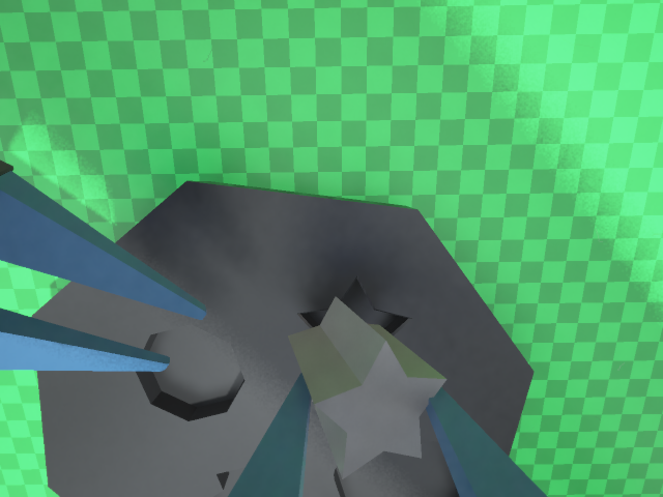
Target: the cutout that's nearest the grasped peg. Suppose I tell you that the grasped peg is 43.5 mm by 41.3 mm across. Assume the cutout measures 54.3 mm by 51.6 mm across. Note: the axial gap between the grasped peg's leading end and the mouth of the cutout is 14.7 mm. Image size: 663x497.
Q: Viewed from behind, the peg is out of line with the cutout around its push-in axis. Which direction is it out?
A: Counterclockwise
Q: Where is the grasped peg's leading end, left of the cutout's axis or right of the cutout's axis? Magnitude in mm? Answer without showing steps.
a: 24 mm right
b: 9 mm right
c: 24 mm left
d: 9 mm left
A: d
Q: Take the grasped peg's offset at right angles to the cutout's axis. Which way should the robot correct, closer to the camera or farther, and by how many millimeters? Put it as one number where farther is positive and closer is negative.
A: +3 mm
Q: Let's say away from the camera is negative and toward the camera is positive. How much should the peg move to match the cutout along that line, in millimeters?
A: -3 mm
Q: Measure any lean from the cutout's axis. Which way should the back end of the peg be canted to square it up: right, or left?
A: It should be canted left.
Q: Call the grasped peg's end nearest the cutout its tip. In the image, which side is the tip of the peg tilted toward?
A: Left
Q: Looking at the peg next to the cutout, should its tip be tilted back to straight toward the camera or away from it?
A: Its tip should be tilted back toward the camera.
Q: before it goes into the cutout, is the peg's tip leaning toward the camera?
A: no
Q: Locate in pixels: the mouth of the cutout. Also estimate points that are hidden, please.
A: (353, 333)
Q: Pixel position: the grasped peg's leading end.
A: (335, 345)
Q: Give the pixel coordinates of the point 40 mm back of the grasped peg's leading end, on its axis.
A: (371, 395)
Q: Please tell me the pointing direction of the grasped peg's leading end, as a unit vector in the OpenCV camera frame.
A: [-0.29, -0.11, 0.95]
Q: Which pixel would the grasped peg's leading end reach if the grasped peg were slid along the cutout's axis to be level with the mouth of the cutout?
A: (335, 329)
